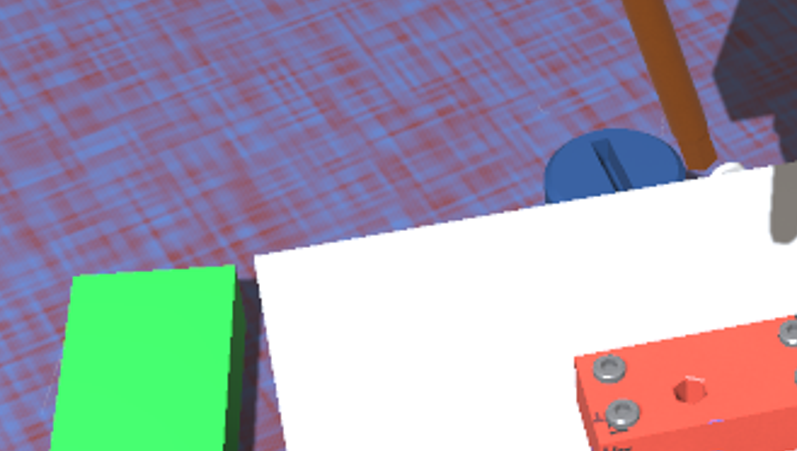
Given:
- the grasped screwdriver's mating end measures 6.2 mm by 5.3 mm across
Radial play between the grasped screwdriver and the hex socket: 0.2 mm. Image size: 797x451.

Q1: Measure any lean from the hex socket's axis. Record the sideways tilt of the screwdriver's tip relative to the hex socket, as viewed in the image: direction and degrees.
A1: Right, 11°
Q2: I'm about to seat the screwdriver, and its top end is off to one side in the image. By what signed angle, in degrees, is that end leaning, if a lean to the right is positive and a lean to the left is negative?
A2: -11°
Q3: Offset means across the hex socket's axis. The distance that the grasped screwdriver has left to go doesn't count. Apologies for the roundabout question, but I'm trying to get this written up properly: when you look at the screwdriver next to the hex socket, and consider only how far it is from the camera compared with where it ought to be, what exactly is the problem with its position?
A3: It's too close to the camera
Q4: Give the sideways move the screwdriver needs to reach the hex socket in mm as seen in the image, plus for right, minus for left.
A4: -2 mm
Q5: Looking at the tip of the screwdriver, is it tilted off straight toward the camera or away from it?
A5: Away
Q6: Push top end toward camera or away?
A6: away
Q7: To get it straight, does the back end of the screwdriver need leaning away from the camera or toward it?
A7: Away from the camera
